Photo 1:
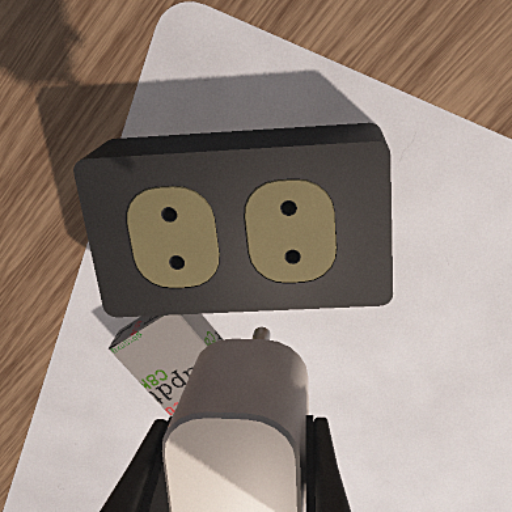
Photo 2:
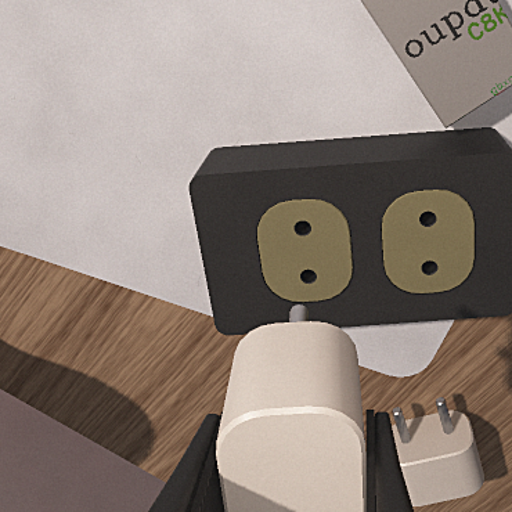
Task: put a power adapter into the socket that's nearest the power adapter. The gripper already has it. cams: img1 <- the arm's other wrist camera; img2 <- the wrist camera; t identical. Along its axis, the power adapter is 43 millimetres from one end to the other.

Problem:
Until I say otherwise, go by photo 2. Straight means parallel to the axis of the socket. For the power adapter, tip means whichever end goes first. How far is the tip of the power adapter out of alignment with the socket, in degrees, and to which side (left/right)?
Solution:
2 degrees, left
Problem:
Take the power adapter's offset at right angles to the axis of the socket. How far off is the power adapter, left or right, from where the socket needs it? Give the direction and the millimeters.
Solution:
2.2 mm right
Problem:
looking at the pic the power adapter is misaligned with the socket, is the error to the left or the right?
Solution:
to the right
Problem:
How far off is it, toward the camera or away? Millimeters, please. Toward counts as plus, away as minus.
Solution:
+9.9 mm
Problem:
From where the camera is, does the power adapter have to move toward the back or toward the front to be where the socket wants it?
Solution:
back
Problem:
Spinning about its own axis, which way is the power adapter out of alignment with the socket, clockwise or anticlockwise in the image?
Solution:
It's out clockwise.
